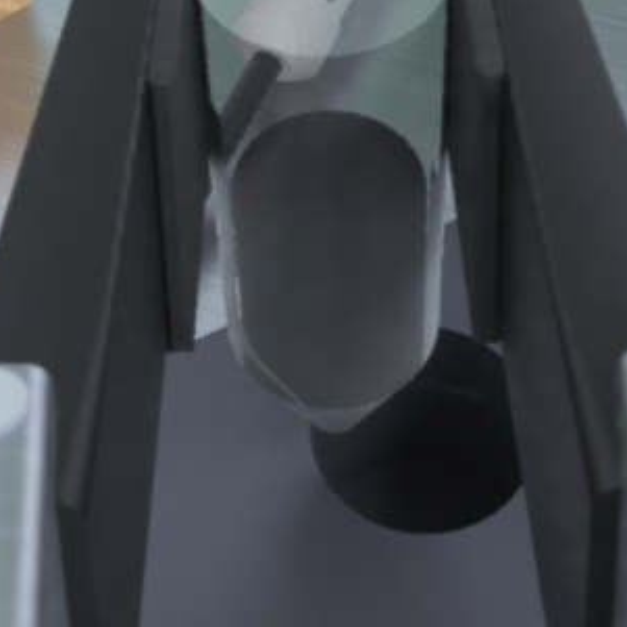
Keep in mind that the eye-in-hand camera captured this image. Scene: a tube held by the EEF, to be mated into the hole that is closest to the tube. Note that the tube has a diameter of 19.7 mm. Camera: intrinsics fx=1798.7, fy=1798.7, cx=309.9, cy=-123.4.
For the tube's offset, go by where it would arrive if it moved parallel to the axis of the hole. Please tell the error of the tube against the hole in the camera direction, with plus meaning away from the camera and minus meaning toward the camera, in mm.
-2.4 mm
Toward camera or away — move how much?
2.4 mm away from the camera.
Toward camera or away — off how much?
2.4 mm toward the camera.
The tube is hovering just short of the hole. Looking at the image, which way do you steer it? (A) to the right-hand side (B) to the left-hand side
A
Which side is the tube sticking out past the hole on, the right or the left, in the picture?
left
